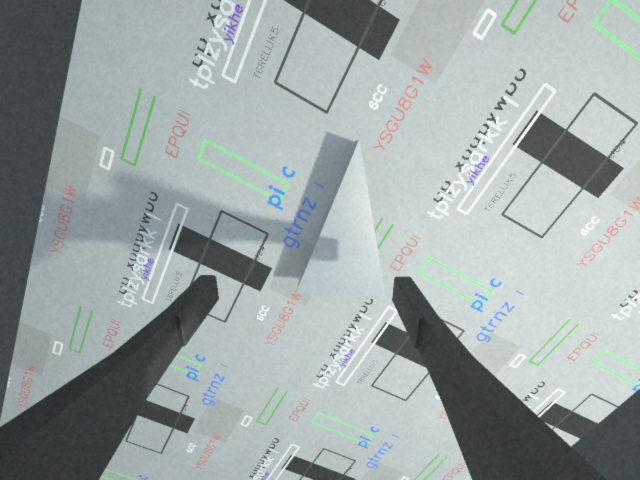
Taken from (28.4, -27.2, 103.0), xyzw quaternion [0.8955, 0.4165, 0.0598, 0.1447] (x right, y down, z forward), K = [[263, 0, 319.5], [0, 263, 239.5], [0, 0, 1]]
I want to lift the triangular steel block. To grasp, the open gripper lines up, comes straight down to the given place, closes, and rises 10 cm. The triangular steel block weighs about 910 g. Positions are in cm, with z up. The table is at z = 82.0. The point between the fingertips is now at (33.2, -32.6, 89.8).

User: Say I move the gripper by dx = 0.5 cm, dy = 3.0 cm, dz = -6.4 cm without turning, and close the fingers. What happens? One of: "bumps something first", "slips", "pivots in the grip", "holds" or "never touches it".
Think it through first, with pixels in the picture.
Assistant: Open fingertips: (281, 230) and (408, 231)
Their height above the table: 1.4 cm
Way in: clear.
The fingers overlap it by 1.4 cm from their tips.
Width at the pads: 4.4 cm
Once gripped, the pads press on it about 15° from head-on.
Weight: about 910 g
Center of mass: (344, 244), 1.1 cm horizontally from the middle of where it's gripped
The pads can hold that.
Answer: holds

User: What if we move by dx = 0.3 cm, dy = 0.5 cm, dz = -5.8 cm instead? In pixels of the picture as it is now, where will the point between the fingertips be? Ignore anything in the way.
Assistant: (317, 250)

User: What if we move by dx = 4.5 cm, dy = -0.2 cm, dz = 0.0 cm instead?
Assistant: (351, 341)

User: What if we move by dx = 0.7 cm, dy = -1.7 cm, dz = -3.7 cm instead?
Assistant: (297, 283)

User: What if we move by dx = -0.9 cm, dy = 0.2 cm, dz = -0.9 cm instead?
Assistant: (298, 268)

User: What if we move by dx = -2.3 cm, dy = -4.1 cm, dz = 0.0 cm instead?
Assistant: (224, 302)

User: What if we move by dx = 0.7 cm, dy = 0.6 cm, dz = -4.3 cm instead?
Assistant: (322, 261)

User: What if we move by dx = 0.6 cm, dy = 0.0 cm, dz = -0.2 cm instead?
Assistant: (312, 294)
